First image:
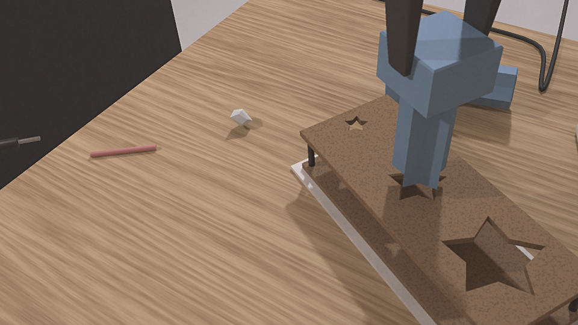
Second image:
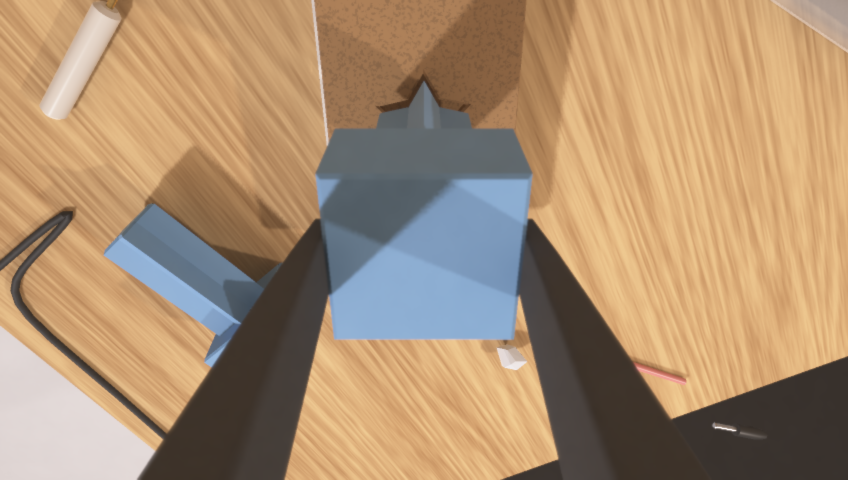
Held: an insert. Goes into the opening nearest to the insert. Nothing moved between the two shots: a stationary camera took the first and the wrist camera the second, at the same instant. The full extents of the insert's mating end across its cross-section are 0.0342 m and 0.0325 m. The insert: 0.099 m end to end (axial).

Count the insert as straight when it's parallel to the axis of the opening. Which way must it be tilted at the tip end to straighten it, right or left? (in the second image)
left

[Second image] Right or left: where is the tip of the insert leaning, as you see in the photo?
right

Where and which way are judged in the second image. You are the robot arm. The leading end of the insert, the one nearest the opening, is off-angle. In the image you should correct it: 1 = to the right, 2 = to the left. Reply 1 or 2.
2
